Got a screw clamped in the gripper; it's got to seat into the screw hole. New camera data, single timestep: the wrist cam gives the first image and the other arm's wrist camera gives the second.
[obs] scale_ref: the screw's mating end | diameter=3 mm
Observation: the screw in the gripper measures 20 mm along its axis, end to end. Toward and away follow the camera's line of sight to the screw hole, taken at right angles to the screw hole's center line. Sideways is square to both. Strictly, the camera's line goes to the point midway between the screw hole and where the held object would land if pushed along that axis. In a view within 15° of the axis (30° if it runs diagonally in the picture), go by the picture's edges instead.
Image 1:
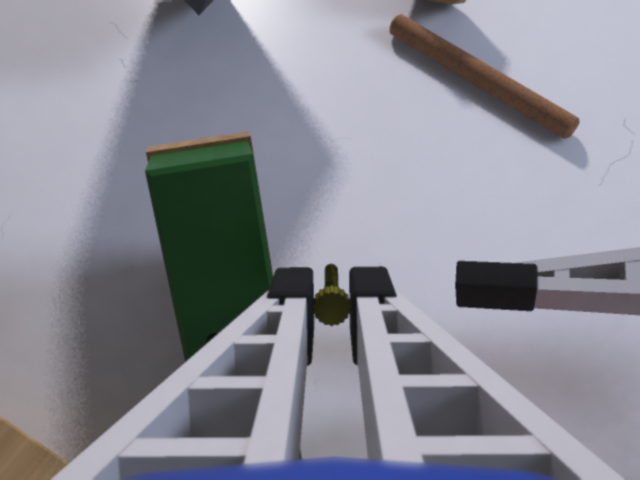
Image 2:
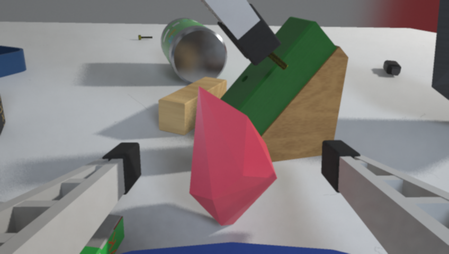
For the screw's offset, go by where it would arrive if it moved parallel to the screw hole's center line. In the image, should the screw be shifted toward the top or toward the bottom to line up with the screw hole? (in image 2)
Toward the bottom
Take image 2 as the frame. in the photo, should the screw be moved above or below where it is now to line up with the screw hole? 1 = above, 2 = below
2
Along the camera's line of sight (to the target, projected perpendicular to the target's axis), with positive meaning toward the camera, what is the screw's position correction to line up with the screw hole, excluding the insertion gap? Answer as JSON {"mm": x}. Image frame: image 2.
{"mm": -25.6}
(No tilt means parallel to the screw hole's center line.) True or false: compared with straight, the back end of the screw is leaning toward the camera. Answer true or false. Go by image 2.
false
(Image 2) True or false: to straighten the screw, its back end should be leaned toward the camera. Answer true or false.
true
